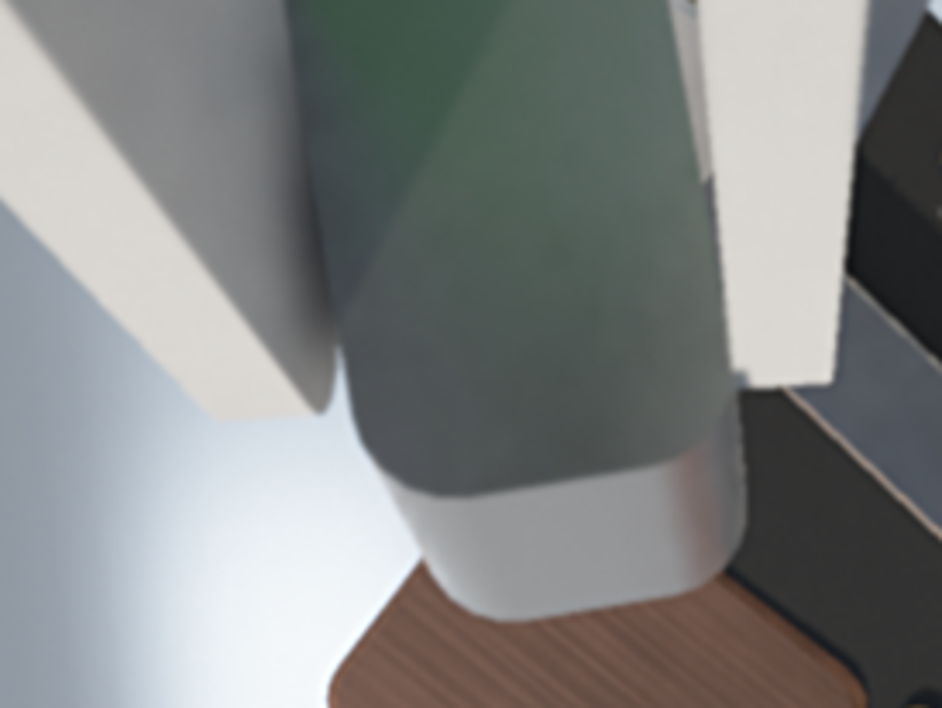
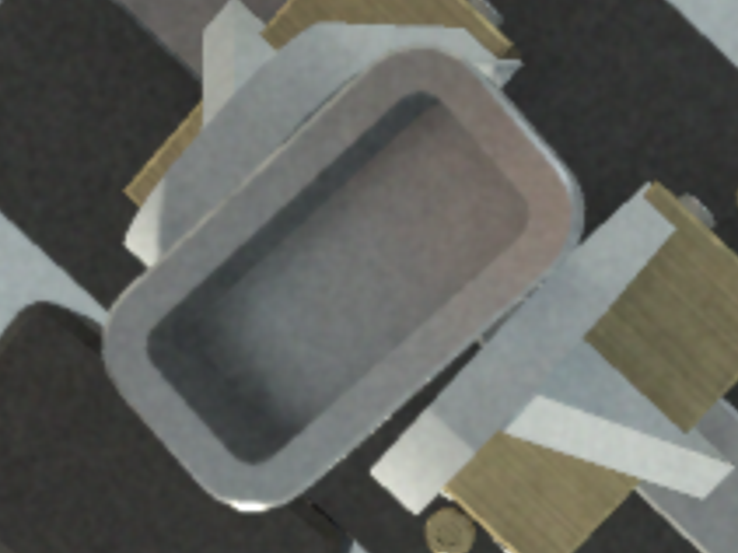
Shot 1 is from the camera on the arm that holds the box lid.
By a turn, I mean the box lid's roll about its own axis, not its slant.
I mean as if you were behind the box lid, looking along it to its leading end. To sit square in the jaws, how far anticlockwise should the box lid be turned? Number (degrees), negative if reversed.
-6.0

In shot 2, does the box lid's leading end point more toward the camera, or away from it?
toward

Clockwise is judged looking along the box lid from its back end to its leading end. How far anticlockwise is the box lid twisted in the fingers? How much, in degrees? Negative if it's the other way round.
+6.0

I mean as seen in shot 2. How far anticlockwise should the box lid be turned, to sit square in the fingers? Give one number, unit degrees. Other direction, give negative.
+6.0

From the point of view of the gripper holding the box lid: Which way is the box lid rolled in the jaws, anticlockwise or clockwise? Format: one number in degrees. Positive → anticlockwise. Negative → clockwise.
+6.0
